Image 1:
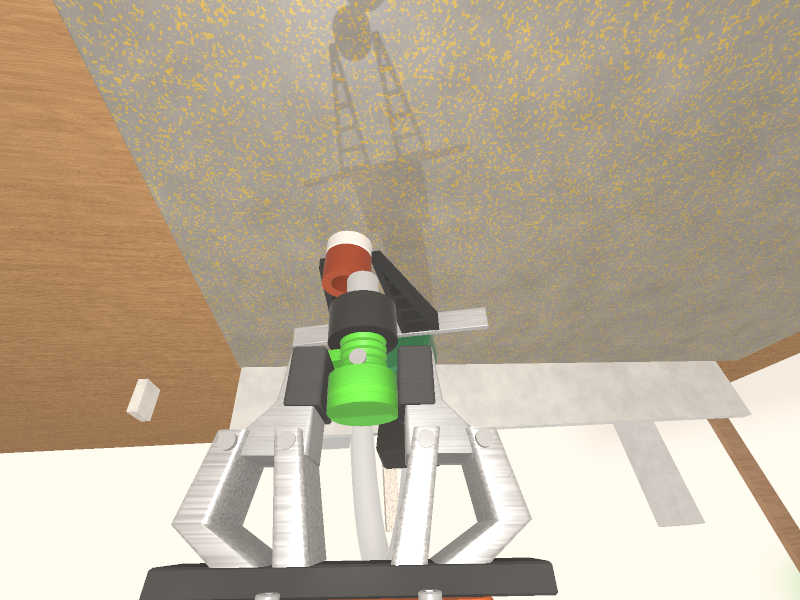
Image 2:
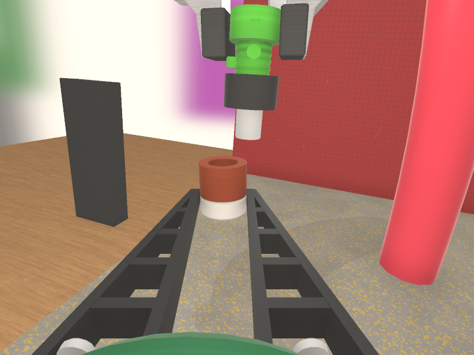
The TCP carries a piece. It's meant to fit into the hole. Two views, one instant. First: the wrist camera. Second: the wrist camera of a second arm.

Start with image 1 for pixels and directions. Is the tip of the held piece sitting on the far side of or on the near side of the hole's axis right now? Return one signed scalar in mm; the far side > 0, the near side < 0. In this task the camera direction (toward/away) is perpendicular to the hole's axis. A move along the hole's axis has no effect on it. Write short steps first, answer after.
Image 1: tip at [362, 280], hole at [346, 285]
Image 2: tip at [247, 137], hole at [222, 161]
Let g be the gap along the axis, d the offset away from image 1's camera, and s the offset to the right in image 1
s ≈ 6.6 mm
In image 1 it looks -2.6 mm out along the axis: 0.8 g + 0.6 d - 0.02 s = -2.6
In image 2 it looks 11.4 mm out along the axis: 0.96 g - 0.25 d - 0.1 s = 11.4
Solving: g = 8.5 mm, d = -15.5 mm
Answer: -15.5
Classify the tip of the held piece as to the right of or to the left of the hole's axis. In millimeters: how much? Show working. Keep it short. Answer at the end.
Tip at [362, 280], hole at [346, 285]
Gap along the axis ≈ 8.6 mm
Pushed straight in, it lands at [363, 263]
Its miss has a component of 15.7 px right
Scale that way ≈ 2.38 px/mm
Offset = 15.7 / 2.38 = 6.6 mm
Answer: right, 6.6 mm
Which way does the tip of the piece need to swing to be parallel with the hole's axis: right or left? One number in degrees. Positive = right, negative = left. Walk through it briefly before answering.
Tip at [362, 280]
50 mm back along its center line: [363, 407]
If it were straight, that would be at [355, 408]
The difference has a component of 8.6 px right
At about 3.26 px/mm, that's 8.6 / 3.26 = 2.6 mm
Its back end leans asin(2.6 / 50) = 3° that way, so its tip points left
Answer: 3
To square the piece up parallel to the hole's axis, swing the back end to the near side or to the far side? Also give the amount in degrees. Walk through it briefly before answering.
If it were straight, the piece would be seen about 52° from end-on
It's seen about 51° from end-on
Its back end leans 52 - 51 = 1° to the near side, so its tip points to the far side
Answer: far side, 1°
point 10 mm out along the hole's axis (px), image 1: [344, 303]
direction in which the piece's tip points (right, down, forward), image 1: [-0.07, -0.82, 0.57]
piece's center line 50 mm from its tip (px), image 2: [255, 18]
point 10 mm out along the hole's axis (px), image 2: [222, 139]
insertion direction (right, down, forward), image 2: [0.00, 0.95, 0.32]
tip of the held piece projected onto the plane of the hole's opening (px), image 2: [247, 154]
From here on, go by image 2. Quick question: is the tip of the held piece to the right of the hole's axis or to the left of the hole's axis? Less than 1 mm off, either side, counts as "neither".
right
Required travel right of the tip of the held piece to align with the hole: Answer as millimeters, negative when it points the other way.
-11.5
